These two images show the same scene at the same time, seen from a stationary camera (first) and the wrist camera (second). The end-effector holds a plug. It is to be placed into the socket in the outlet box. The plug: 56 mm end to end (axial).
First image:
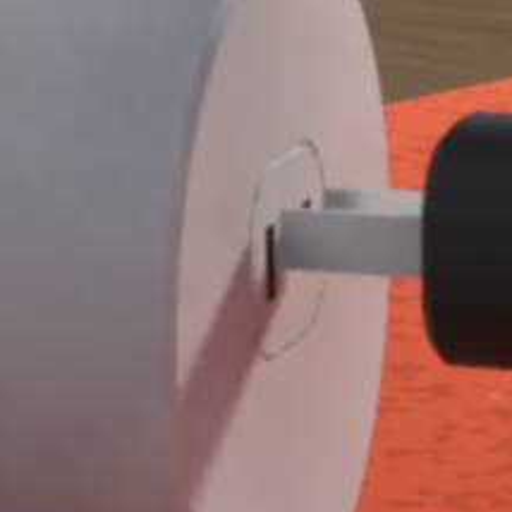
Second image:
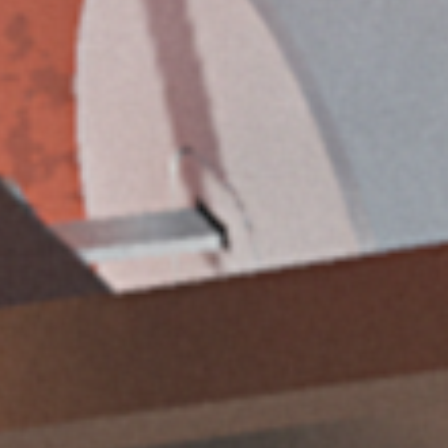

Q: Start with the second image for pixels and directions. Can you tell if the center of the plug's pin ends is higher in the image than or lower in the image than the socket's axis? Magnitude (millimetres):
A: 0.3 mm lower
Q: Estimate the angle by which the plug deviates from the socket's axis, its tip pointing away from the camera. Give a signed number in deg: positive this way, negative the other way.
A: 1.4
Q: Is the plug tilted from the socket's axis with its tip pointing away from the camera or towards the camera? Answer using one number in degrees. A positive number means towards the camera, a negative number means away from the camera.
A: -1.4
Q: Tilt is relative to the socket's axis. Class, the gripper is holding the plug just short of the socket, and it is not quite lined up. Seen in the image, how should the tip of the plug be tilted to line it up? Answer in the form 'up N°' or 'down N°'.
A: up 2.8°
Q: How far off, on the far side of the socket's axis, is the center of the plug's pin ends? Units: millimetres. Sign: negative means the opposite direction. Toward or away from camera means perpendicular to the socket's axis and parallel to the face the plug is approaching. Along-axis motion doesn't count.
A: -3.2
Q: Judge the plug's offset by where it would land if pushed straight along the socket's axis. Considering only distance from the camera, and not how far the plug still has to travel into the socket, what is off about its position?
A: It is too close to the camera
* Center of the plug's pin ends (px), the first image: (301, 226)
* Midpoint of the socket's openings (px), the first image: (289, 249)
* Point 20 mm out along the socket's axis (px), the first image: (474, 259)
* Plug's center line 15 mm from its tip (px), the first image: (438, 235)
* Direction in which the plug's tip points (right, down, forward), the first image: [-0.98, -0.06, 0.19]
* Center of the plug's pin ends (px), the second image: (206, 283)
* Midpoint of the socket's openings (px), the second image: (214, 278)
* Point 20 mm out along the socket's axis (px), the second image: (13, 309)
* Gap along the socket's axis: 1.8 mm
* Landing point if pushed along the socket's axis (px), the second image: (226, 280)
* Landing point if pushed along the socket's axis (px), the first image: (284, 225)
